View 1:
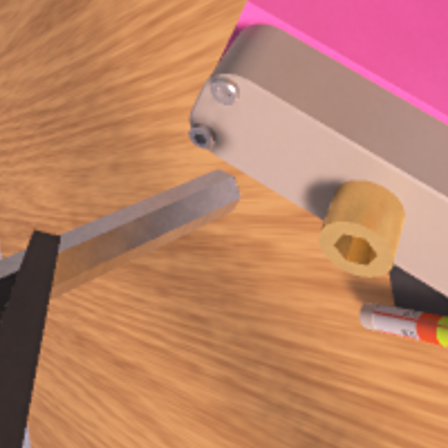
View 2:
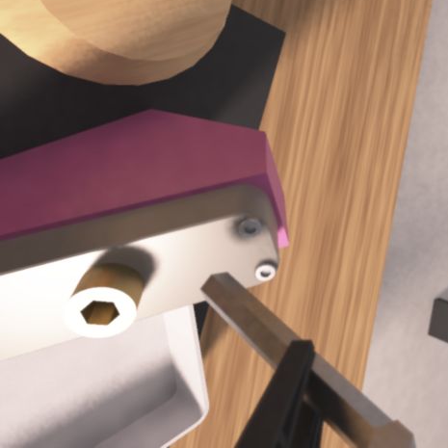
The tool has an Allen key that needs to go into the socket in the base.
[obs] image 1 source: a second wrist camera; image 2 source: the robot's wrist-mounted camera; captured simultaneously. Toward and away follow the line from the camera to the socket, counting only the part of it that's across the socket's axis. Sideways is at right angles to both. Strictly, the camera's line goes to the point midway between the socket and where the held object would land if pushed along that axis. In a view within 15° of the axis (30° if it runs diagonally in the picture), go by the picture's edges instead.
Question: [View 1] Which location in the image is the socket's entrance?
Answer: (355, 250)
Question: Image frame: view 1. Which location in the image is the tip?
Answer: (227, 188)
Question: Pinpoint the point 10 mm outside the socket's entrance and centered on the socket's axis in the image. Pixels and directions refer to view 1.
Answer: (343, 288)
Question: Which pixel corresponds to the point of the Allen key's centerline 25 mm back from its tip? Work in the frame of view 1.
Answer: (135, 230)
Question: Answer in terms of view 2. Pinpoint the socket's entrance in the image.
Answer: (100, 313)
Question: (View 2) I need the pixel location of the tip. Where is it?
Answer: (215, 284)
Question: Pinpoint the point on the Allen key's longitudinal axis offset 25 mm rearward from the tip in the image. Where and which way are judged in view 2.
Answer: (260, 327)
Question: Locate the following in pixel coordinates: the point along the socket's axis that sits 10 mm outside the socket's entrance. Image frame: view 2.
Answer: (89, 337)
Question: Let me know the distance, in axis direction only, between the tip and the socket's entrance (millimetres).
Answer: 4
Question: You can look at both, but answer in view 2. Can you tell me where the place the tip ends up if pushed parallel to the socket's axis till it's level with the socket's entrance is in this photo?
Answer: (216, 277)
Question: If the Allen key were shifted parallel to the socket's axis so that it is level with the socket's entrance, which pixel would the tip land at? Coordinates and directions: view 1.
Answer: (233, 177)
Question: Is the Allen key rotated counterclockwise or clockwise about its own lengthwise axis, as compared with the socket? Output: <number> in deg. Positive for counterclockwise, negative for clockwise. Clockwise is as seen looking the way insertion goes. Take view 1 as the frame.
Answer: +2
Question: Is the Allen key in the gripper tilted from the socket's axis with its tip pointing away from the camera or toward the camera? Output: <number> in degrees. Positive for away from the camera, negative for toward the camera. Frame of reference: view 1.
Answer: +11
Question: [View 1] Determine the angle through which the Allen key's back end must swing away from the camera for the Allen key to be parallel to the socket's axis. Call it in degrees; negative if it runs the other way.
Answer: +11
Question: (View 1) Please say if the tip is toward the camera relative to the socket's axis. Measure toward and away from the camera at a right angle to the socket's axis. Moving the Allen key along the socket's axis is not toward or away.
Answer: Yes
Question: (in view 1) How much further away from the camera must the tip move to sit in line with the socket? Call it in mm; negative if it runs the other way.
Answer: +4
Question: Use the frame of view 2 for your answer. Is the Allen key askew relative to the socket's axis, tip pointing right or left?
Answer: Left
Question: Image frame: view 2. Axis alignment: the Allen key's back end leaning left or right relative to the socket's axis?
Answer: Right
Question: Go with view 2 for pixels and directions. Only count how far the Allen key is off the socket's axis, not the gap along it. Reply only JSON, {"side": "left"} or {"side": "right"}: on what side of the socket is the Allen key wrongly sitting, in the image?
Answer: {"side": "right"}
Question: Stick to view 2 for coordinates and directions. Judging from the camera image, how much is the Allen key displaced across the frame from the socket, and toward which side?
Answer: 27 mm toward the right
